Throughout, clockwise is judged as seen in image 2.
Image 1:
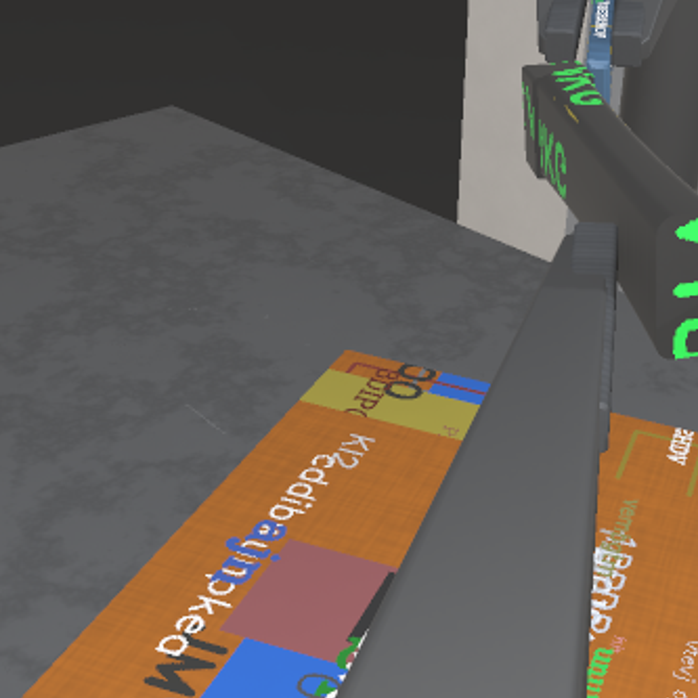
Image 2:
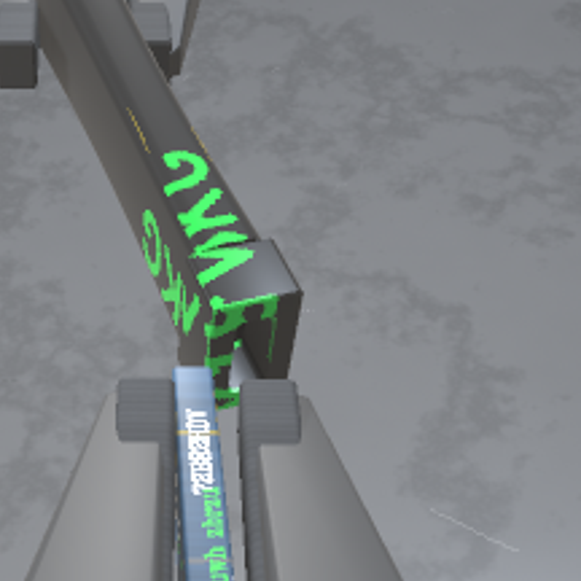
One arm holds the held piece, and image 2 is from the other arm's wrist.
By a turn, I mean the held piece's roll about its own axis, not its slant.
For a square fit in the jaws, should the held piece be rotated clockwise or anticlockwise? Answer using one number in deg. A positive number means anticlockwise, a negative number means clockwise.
1.8
